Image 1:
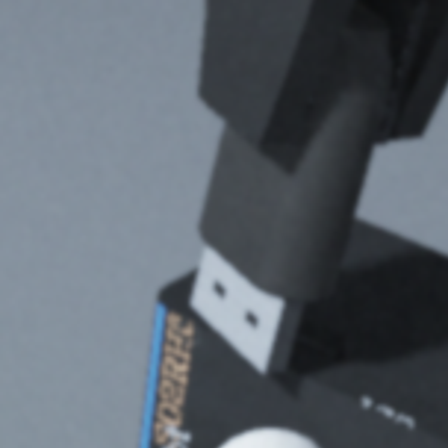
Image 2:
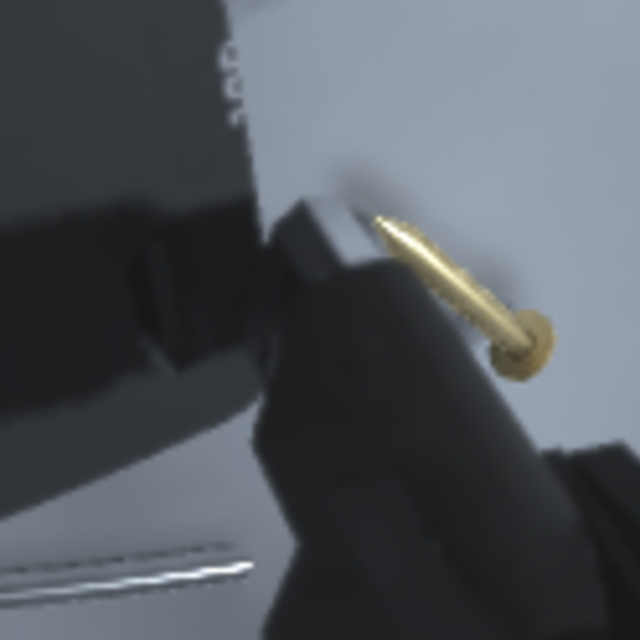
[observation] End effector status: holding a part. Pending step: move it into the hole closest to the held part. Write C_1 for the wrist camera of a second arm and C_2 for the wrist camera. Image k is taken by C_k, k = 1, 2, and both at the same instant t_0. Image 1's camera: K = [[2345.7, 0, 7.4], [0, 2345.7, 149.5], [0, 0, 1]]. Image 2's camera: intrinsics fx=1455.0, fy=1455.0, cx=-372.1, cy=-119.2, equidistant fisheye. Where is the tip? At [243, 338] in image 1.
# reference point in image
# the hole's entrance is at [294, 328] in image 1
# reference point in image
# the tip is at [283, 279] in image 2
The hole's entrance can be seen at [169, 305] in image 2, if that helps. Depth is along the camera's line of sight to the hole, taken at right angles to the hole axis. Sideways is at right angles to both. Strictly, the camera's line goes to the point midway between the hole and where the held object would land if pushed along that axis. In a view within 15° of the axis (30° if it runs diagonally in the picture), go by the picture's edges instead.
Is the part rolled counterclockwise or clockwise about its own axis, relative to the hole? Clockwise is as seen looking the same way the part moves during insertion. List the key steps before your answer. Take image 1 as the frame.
Across its tip, its midline runs from [225, 340] to [261, 336]
Matched to the hole, that would run from [231, 344] to [255, 332]
So it's rolled about 22° clockwise
Answer: Clockwise
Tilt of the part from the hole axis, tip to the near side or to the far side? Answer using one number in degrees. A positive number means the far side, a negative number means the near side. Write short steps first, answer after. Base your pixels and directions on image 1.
Tip at [243, 338]
20 mm back along its center line: [289, 166]
If it were straight, that would be at [267, 165]
The difference has a component of 3.7 px to the far side
At about 4.24 px/mm, that's 3.7 / 4.24 = 0.9 mm
Its rear end leans asin(0.9 / 20) = 3° that way, so its tip points to the near side
Answer: -3
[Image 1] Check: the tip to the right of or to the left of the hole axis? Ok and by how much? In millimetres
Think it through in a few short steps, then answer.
Tip at [243, 338], hole at [294, 328]
Gap along the axis ≈ 1.4 mm
Pushed straight in, it lands at [242, 350]
Its miss has a component of 48.3 px left
Scale that way ≈ 9.58 px/mm
Offset = 48.3 / 9.58 = 5.0 mm
Answer: 5.0 mm left
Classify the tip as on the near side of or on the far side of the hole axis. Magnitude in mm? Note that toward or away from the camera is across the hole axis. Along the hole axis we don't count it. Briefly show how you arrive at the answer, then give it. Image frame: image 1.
Image 1: tip at [243, 338], hole at [294, 328]
Image 2: tip at [283, 279], hole at [169, 305]
Let g be the gap along the axis, d the offset away from image 1's camera, and s the offset to the right in image 1
s ≈ -5.0 mm
In image 1 it looks -1.8 mm out along the axis: 0.87 g + 0.48 d + 0.01 s = -1.8
In image 2 it looks 7.5 mm across the axis (right is positive): -0.96 d - 0.29 s = 7.5
Solving: g = 1.5 mm, d = -6.3 mm
Answer: 6.3 mm to the near side
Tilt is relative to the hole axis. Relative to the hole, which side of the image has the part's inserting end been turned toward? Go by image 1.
Left
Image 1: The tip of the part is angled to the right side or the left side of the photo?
It is angled to the left side.
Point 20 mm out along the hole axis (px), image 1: [319, 159]
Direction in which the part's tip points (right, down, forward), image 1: [-0.19, 0.90, 0.40]
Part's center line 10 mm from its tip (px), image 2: [338, 373]
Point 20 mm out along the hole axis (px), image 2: [299, 515]
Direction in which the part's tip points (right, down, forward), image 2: [0.00, -0.38, 0.93]
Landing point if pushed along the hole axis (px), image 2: [274, 267]
